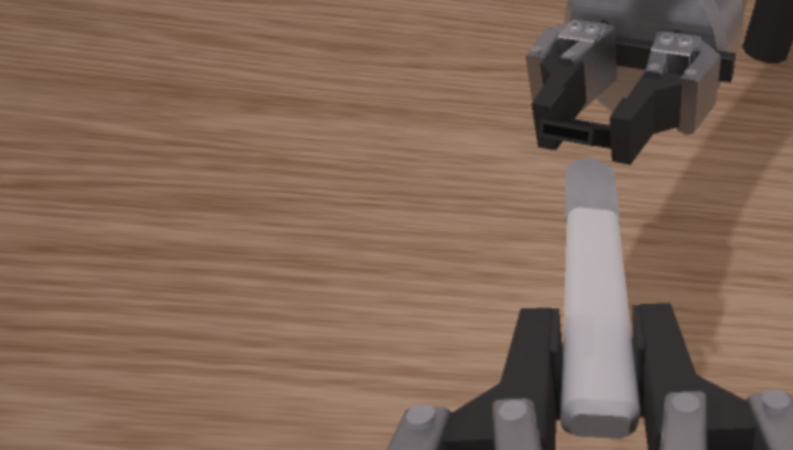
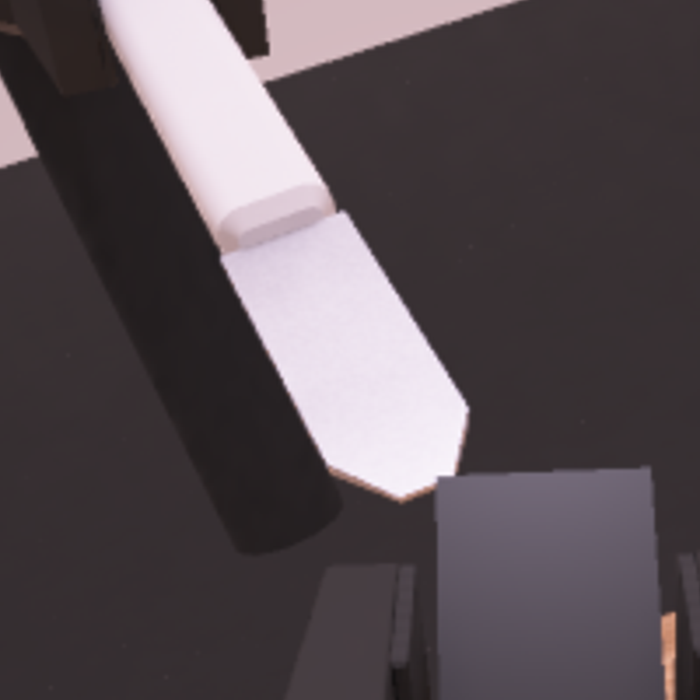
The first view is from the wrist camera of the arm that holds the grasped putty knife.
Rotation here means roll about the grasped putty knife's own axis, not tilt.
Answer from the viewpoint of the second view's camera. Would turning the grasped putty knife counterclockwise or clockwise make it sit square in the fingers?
Clockwise
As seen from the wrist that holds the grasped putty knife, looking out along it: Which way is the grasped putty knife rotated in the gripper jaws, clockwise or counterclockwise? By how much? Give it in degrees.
Clockwise, 8 deg
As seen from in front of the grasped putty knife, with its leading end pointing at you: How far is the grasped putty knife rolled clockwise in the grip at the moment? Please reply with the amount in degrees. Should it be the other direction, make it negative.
-8
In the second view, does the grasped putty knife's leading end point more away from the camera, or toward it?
Toward
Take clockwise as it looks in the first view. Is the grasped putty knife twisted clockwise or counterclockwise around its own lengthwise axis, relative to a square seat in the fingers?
Clockwise
